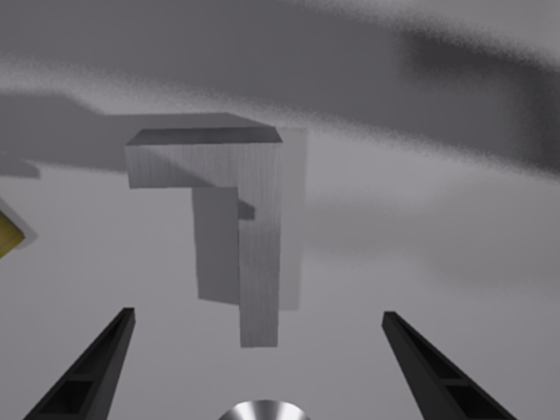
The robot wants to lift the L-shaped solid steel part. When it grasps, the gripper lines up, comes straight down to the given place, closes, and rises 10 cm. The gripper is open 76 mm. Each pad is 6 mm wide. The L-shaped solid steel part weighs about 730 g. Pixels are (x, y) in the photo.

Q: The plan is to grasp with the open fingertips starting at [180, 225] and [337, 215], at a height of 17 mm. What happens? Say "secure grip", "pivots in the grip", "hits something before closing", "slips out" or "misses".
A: secure grip
